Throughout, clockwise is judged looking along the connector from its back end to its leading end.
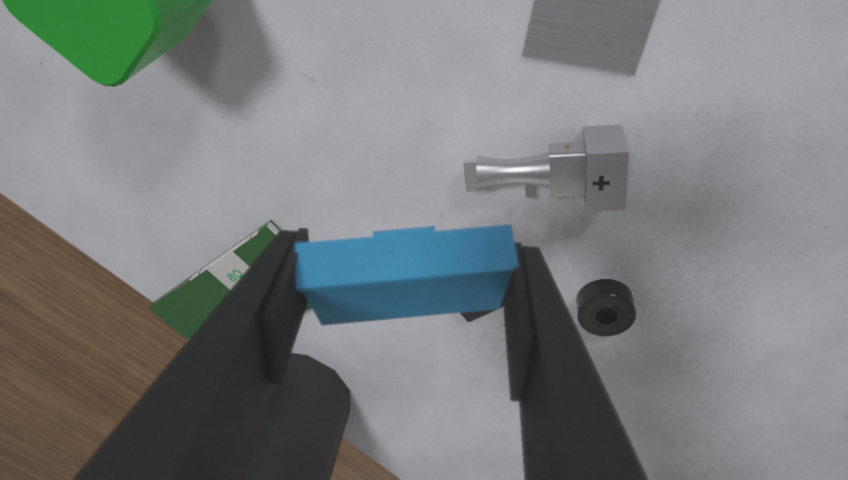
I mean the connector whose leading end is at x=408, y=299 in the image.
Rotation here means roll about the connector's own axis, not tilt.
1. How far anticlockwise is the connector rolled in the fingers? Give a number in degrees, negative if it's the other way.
10
